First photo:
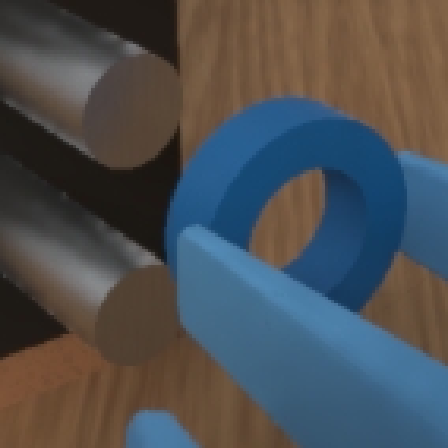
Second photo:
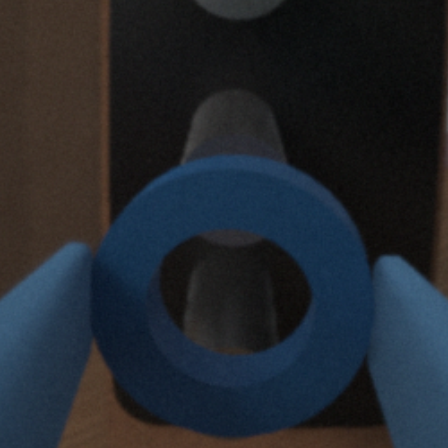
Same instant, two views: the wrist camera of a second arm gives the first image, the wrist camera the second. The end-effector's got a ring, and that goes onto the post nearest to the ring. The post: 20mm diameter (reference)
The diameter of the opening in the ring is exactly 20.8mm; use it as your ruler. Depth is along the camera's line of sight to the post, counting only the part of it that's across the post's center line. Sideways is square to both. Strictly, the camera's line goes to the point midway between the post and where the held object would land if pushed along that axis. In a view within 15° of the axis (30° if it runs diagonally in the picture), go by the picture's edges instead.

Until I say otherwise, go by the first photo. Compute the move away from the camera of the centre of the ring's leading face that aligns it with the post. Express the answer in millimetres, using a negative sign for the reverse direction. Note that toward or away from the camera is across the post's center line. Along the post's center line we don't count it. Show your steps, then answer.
The first photo: leading end at [268, 211], post at [134, 112]
The second photo: leading end at [236, 284], post at [234, 191]
Let g be the gap along the axis, d the offset away from the first photo's camera, and s the offset downward in the first photo
s ≈ 3.0 mm
In the first photo it looks 24.5 mm out along the axis: 0.64 g + 0.77 d - 0.01 s = 24.5
In the second photo it looks 0.1 mm across the axis (right is positive): 0.75 d - 0.66 s = 0.1
Solving: g = 35.0 mm, d = 2.8 mm
Answer: -2.8

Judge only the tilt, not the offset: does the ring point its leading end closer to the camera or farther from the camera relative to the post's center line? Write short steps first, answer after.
Leading end at [268, 211]
10 mm back along its center line: [308, 236]
If it were straight, that would be at [312, 237]
The difference has a component of 4.1 px closer to the camera
At about 4.62 px/mm, that's 4.1 / 4.62 = 0.9 mm
Its tail end leans asin(0.9 / 10) = 5° that way, so its leading end points farther from the camera
Answer: farther
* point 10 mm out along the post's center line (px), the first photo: [169, 131]
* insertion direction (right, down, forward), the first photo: [-0.48, -0.31, 0.82]
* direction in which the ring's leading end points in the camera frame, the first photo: [-0.40, -0.30, 0.86]
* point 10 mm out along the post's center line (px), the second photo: [234, 206]
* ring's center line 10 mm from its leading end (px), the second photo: [229, 309]
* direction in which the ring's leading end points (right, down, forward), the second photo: [0.08, -0.07, 0.99]
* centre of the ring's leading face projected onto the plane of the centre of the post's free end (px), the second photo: [235, 214]
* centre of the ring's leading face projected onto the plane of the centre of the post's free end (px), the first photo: [136, 134]

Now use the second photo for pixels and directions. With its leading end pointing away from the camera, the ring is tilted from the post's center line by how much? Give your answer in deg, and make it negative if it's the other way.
2

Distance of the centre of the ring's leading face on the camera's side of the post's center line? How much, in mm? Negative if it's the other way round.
-4.1

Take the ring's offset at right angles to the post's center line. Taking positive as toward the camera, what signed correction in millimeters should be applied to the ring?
+4.1 mm
